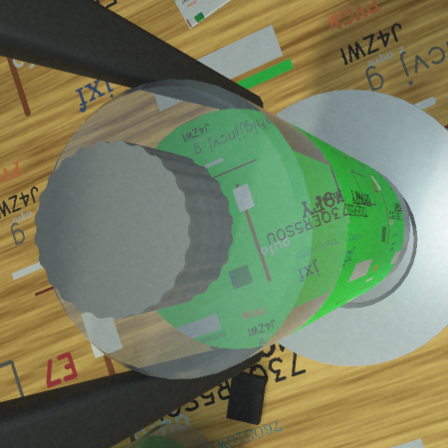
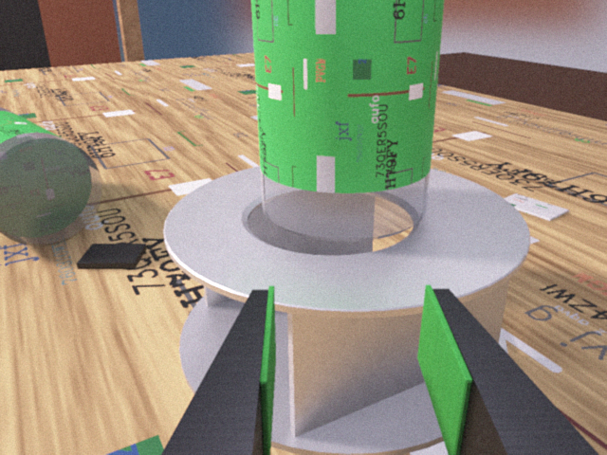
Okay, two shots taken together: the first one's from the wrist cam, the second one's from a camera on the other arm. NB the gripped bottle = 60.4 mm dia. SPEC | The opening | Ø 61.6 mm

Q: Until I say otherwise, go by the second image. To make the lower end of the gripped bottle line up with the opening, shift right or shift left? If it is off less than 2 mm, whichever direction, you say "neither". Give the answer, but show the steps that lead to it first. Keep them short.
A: Leading end at (343, 208), opening at (330, 214)
Gap along the axis ≈ 1.7 mm
Pushed straight in, it lands at (343, 213)
Its miss has a component of 13.8 px right
Scale that way ≈ 2.69 px/mm
Offset = 13.8 / 2.69 = 5.1 mm
Answer: left

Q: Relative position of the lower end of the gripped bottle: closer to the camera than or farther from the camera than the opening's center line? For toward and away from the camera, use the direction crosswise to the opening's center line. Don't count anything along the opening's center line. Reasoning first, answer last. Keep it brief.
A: The second image: leading end at (343, 208), opening at (330, 214)
The first image: leading end at (347, 228), opening at (348, 239)
Let g be the gap along the axis, d the offset away from the second image's camera, and s the offset to the right in the second image
s ≈ 5.1 mm
In the second image it looks 2.0 mm out along the axis: 0.92 g + 0.4 d - 0.01 s = 2.0
In the first image it looks 0.2 mm out along the axis: 0.29 g + 0.92 d - 0.27 s = 0.2
Solving: g = 1.7 mm, d = 1.2 mm
Answer: farther
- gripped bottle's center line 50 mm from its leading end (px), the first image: (303, 228)
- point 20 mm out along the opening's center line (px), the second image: (330, 162)
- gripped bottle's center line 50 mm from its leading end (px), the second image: (345, 70)
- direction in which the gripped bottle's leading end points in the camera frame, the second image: [0.01, 0.92, 0.40]
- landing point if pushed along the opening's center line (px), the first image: (348, 228)
